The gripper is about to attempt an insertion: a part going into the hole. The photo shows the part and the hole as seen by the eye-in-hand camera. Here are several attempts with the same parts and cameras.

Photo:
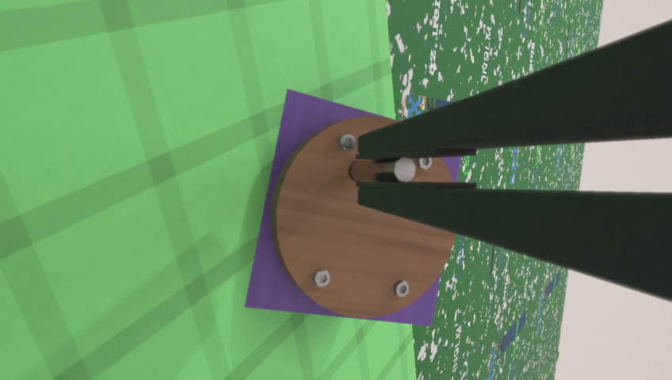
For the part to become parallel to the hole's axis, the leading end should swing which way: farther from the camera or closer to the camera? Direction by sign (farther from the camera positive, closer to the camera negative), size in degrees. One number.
0

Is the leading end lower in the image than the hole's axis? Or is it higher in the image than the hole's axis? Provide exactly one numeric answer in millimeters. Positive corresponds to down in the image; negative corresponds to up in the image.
0.0

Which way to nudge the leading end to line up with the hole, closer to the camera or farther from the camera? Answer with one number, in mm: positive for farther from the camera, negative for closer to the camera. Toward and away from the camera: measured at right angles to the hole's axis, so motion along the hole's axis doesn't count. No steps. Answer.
0.0

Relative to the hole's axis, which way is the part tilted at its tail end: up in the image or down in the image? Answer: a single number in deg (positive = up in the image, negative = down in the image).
0
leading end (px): (360, 171)

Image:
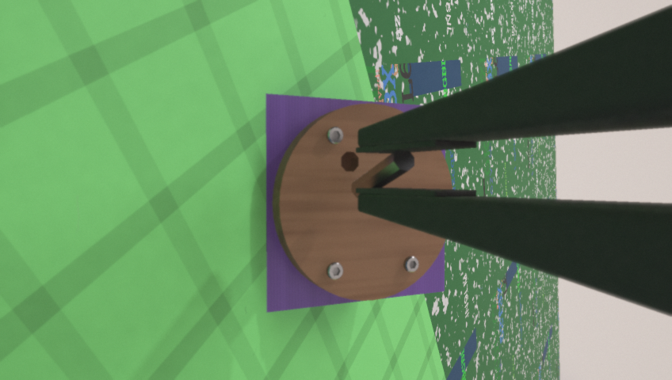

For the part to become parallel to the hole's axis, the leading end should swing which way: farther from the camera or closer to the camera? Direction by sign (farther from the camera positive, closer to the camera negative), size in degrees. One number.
-1

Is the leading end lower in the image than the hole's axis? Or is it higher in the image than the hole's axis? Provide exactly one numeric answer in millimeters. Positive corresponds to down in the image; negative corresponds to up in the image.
10.0

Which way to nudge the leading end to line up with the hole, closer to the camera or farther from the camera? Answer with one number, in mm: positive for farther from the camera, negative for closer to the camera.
-0.9

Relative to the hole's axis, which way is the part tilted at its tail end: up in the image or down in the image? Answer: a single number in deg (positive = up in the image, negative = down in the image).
18
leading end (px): (360, 189)

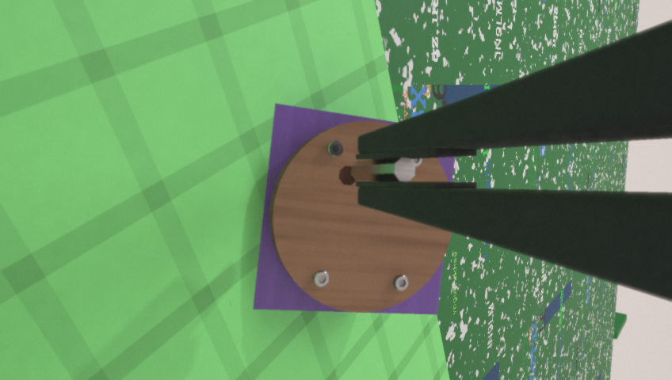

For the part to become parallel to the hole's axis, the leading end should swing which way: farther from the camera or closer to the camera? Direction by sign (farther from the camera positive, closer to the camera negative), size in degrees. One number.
6

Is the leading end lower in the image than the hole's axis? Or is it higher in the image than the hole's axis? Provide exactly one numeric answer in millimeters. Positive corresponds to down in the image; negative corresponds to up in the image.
-1.7

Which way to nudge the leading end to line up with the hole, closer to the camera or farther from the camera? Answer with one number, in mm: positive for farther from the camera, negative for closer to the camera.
-0.6

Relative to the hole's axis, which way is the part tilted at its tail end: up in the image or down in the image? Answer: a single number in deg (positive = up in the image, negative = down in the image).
1
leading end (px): (360, 171)
